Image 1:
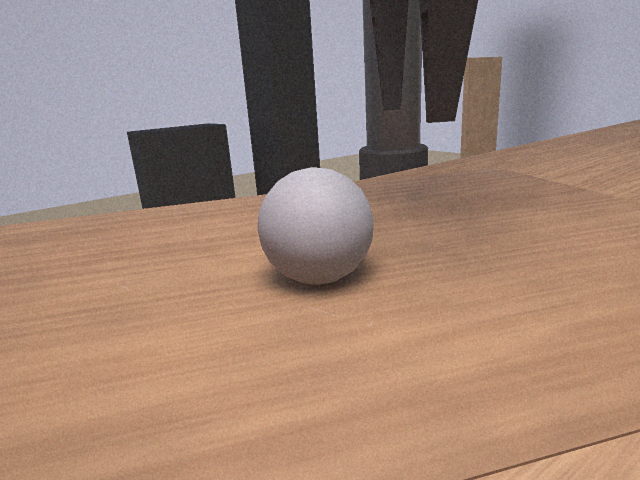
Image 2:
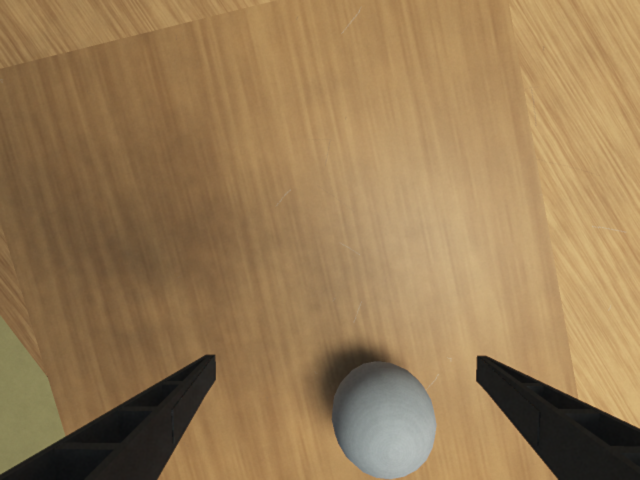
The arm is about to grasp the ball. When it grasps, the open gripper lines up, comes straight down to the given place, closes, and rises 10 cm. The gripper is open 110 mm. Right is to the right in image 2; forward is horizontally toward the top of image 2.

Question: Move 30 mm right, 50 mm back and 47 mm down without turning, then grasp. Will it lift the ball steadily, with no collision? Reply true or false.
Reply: true

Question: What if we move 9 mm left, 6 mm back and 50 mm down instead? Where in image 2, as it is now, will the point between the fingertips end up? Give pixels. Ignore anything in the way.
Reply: (323, 335)

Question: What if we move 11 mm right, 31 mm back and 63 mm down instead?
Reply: (355, 366)

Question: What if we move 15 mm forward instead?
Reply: (345, 334)

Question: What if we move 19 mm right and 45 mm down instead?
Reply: (373, 329)

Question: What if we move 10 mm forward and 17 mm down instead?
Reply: (343, 330)

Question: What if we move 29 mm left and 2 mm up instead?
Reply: (277, 369)

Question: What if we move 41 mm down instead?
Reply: (340, 331)
